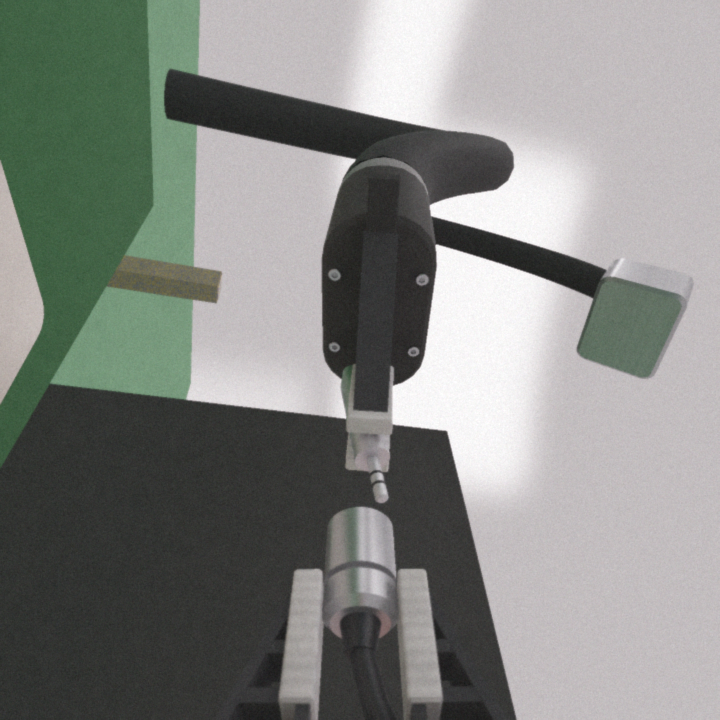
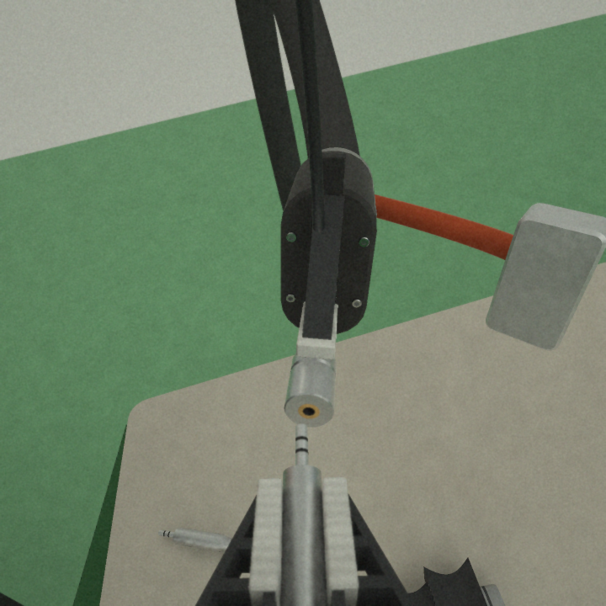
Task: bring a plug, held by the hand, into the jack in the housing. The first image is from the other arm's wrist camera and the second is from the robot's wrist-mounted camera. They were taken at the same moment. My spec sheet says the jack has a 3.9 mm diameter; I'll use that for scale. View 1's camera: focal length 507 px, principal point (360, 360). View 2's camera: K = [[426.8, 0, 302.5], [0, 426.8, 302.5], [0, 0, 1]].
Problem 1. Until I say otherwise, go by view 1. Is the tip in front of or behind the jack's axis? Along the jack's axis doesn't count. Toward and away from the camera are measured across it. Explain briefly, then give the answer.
View 1: tip at (382, 500), jack at (360, 528)
View 2: tip at (301, 425), jack at (308, 411)
Let g be the gap along the axis, d the offset away from view 1's camera, and s the offset to the right in view 1
s ≈ 5.8 mm
In view 1 it looks 7.1 mm out along the axis: 0.76 g - 0.65 d + 0.02 s = 7.1
In view 2 it looks -1.7 mm across the axis (right is positive): -1.0 d - 0.01 s = -1.7
Solving: g = 10.6 mm, d = 1.6 mm
So: behind
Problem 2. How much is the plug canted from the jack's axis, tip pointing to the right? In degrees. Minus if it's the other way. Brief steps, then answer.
Tip at (382, 500)
20 mm back along its center line: (368, 443)
If it were straight, that would be at (379, 449)
The difference has a component of 10.4 px to the left
At about 3.41 px/mm, that's 10.4 / 3.41 = 3.0 mm
Its back end leans asin(3.0 / 20) = 9° that way, so its tip points to the right
So: 9
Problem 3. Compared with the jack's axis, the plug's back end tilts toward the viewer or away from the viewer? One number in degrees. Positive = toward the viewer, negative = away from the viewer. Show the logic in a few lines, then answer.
Tip at (382, 500)
20 mm back along its center line: (368, 443)
If it were straight, that would be at (379, 449)
The difference has a component of 6.4 px toward the viewer
At about 2.62 px/mm, that's 6.4 / 2.62 = 2.4 mm
Its back end leans asin(2.4 / 20) = 7° that way, so its tip points away from the viewer
So: 7
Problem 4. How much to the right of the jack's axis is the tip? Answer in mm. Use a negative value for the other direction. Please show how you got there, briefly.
Tip at (382, 500), jack at (360, 528)
Gap along the axis ≈ 10.6 mm
Pushed straight in, it lands at (383, 532)
Its miss has a component of 23.8 px to the right
Scale that way ≈ 4.13 px/mm
Offset = 23.8 / 4.13 = 5.8 mm
So: 5.8
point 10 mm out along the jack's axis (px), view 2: (305, 437)
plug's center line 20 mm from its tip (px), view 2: (302, 496)
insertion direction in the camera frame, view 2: [0.10, -0.56, 0.82]
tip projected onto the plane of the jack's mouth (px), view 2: (304, 398)
